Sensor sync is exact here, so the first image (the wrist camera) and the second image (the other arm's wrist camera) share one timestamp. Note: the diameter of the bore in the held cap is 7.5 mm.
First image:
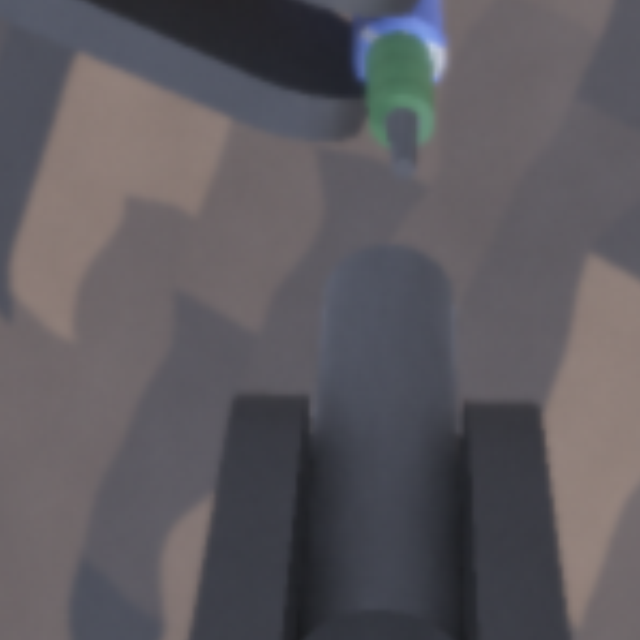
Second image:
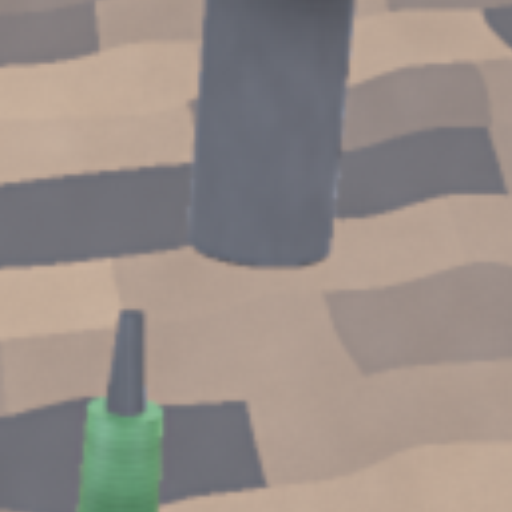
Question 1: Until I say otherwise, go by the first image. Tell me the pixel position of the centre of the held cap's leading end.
[389, 296]

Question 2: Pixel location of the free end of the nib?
[404, 169]

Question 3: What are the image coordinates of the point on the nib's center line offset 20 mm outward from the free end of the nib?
[412, 321]

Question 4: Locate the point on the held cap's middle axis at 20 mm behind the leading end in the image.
[384, 464]

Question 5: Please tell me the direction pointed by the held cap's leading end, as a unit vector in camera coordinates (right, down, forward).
[0.04, -0.45, 0.89]

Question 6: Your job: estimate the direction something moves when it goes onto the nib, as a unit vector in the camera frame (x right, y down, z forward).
[0.00, -0.47, 0.88]

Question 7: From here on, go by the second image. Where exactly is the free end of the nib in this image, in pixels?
[132, 312]

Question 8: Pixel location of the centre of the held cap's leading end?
[258, 247]

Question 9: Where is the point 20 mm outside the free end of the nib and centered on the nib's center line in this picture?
[151, 35]

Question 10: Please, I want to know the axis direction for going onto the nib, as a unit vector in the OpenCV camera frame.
[-0.06, 0.97, 0.22]

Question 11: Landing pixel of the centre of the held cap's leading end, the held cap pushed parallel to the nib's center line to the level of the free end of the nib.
[252, 312]

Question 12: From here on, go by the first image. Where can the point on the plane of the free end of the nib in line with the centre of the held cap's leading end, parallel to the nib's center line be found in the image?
[387, 261]

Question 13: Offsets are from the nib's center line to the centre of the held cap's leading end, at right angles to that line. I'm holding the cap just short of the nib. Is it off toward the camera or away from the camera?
It's off away from the camera.

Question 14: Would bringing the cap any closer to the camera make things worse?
No

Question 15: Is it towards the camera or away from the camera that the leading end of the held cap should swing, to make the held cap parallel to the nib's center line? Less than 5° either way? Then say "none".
none

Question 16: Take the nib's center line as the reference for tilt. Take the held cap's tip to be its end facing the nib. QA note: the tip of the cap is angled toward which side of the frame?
Right

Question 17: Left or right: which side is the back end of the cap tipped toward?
Left

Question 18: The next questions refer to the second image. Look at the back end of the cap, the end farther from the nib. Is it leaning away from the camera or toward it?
Toward it

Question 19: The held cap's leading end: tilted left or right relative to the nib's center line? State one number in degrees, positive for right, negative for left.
0.2
